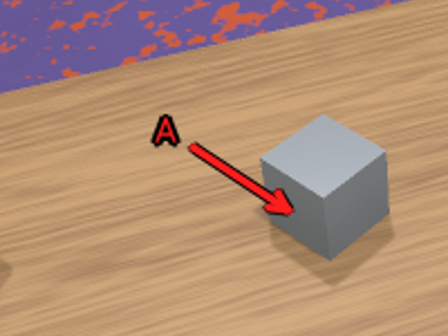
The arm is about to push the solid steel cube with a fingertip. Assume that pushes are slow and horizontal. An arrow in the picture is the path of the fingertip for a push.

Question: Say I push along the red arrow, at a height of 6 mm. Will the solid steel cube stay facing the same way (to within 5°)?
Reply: No.
